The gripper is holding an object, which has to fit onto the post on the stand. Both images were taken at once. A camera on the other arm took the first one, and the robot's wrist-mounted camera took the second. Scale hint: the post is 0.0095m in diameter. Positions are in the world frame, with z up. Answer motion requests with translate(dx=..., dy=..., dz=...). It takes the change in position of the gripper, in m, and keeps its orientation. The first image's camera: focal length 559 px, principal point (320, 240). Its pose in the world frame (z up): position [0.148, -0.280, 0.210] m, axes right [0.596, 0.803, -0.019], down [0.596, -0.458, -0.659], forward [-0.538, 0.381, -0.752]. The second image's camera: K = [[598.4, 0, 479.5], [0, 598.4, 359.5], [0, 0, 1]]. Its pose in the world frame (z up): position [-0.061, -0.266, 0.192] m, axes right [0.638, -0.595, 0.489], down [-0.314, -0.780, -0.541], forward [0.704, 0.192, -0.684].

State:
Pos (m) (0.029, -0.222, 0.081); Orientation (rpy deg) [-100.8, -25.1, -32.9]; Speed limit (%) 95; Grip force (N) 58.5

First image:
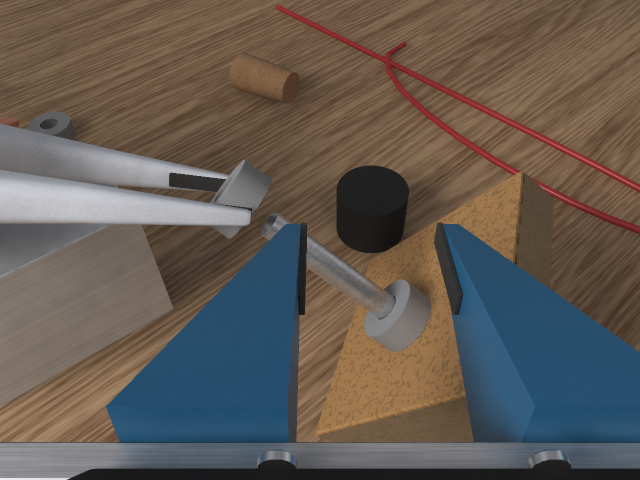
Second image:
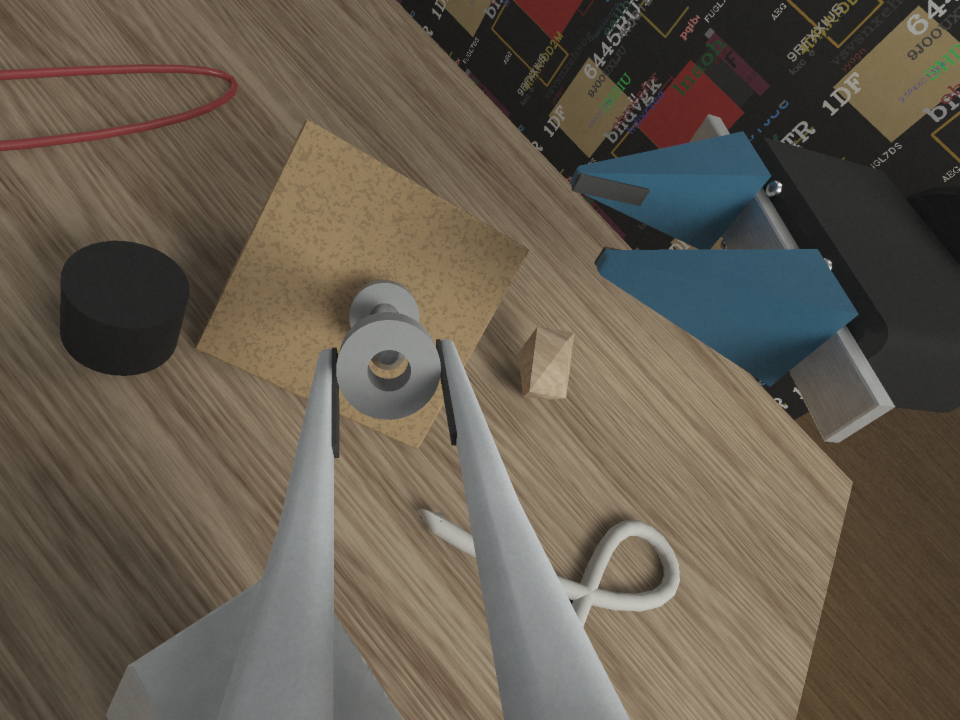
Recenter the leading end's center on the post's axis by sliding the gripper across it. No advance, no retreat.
translate(dx=0.000, dy=0.000, dz=0.000)
